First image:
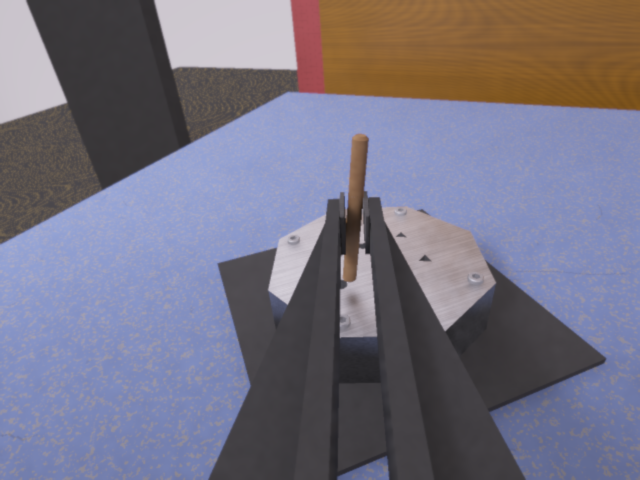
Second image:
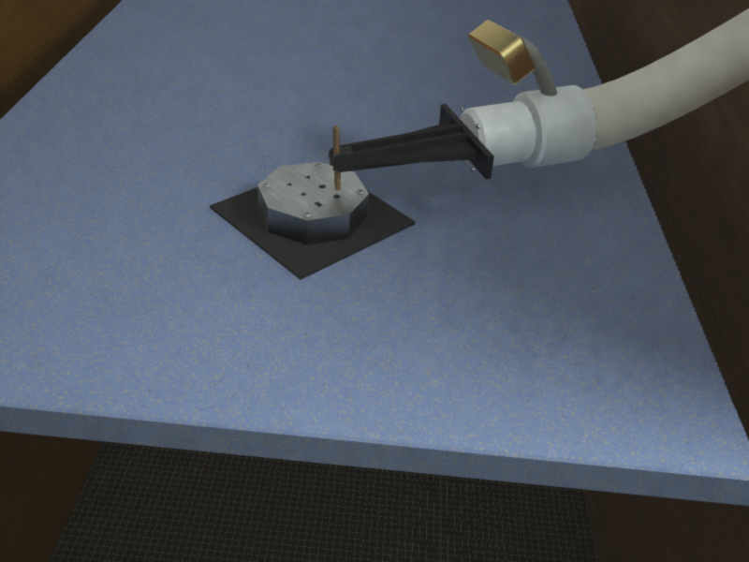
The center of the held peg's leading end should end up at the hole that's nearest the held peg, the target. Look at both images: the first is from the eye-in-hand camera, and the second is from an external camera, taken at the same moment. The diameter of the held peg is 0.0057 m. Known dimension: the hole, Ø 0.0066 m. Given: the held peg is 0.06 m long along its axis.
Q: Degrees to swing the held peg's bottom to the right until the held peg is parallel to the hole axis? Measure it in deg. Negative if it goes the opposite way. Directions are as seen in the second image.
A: -4
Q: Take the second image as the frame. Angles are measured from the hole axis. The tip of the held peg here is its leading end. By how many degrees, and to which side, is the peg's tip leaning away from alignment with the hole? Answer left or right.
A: 4 degrees, right
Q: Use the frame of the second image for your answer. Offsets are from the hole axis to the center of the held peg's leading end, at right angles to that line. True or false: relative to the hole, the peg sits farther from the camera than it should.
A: True
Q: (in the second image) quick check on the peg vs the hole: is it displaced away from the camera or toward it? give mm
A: away from the camera, 4.6 mm
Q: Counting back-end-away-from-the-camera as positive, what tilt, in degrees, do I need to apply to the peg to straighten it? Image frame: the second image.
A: -5 degrees
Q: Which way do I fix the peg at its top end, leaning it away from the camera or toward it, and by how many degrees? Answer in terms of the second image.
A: Toward the camera, 5°
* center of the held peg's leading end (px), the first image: (349, 279)
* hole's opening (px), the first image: (339, 284)
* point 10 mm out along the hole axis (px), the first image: (338, 265)
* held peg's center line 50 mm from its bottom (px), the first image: (358, 164)
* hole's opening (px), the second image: (336, 196)
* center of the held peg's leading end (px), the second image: (337, 189)
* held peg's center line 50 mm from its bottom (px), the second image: (336, 137)
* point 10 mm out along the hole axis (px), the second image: (337, 186)
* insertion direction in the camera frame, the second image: [-0.06, 0.78, 0.62]
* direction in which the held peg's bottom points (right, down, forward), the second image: [0.00, 0.83, 0.55]
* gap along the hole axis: 4.2 mm
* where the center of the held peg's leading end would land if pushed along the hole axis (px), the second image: (337, 193)
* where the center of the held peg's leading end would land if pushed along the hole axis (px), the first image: (349, 287)
